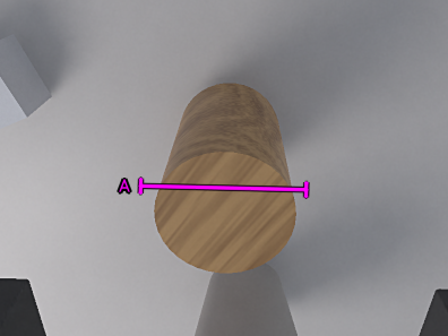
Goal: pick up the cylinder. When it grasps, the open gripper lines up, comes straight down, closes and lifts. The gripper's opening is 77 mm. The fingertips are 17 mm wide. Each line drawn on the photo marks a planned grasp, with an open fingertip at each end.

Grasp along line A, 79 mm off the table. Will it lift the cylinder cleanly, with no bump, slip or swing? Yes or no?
Yes
